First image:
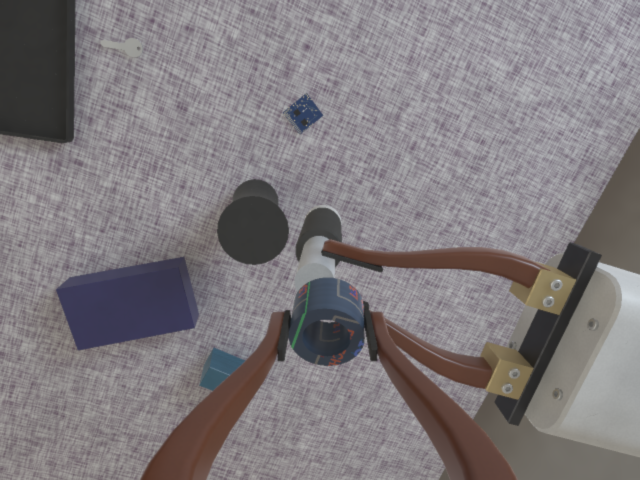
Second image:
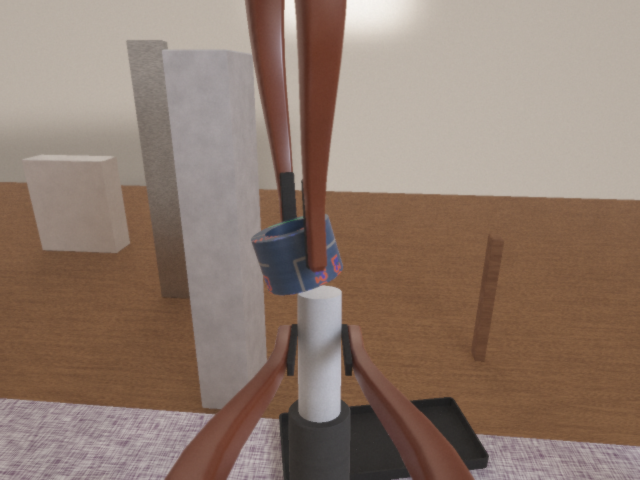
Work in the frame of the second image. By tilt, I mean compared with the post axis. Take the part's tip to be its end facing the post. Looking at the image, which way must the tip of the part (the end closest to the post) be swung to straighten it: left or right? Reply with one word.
left
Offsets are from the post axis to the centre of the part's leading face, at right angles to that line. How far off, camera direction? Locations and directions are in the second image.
7.5 mm too close to the camera.
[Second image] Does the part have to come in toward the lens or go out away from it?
out
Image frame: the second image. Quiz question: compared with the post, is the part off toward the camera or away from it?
Toward it
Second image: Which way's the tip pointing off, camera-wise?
Away from the camera.
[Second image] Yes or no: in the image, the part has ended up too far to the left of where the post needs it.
Yes
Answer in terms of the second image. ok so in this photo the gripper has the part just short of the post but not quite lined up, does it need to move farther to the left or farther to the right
farther to the right
